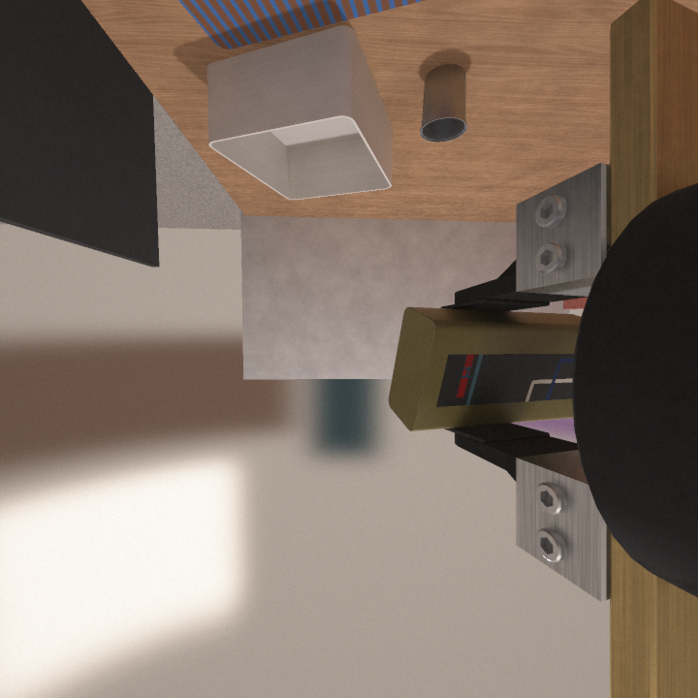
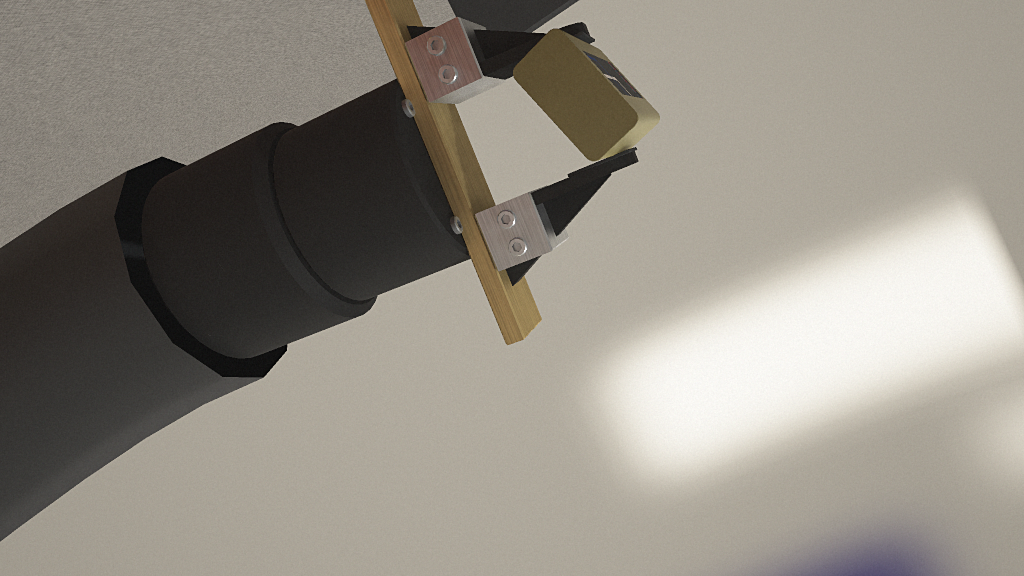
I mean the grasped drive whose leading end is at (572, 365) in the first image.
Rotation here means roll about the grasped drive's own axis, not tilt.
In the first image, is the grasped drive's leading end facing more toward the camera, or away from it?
Away

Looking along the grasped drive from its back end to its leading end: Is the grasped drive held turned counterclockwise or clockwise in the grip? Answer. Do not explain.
Clockwise
